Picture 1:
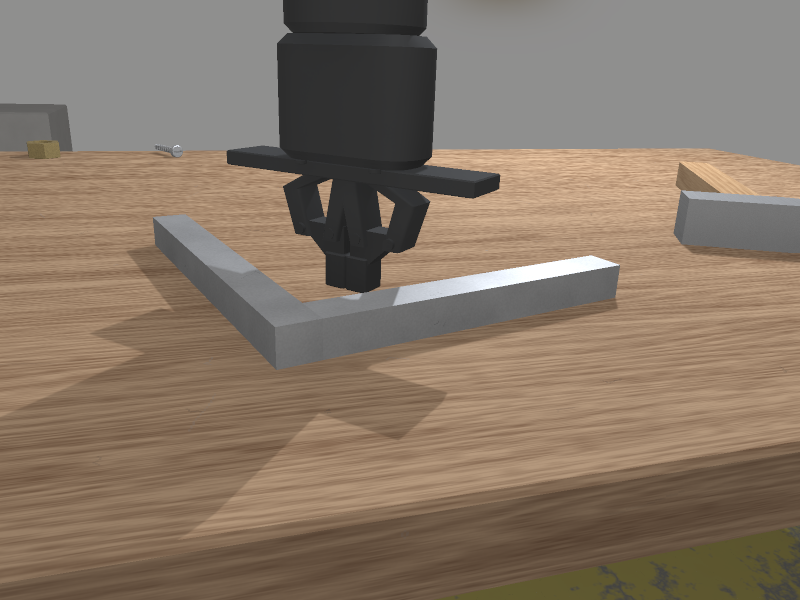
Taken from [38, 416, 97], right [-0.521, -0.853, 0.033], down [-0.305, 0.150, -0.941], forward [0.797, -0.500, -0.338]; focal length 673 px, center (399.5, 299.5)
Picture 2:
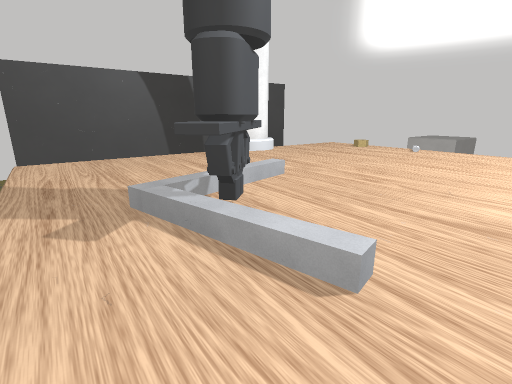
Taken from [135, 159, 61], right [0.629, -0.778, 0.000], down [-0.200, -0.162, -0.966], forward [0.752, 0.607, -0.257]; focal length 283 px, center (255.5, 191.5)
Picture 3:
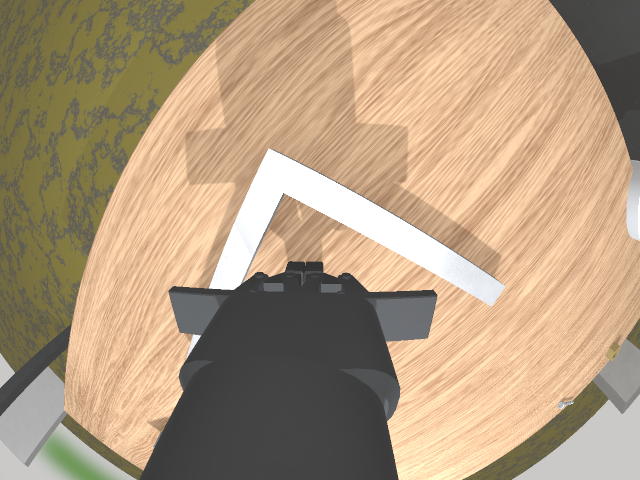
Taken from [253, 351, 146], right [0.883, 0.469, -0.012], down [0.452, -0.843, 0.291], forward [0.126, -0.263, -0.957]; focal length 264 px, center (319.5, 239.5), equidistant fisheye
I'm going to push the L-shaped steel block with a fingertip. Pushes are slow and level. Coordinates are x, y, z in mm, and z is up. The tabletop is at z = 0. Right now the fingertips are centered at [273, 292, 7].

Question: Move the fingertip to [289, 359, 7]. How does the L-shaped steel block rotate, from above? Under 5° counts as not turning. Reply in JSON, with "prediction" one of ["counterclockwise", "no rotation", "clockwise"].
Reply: {"prediction": "no rotation"}

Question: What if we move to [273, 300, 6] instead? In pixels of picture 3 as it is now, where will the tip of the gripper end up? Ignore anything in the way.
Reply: [311, 259]

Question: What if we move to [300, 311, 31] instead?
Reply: [369, 282]
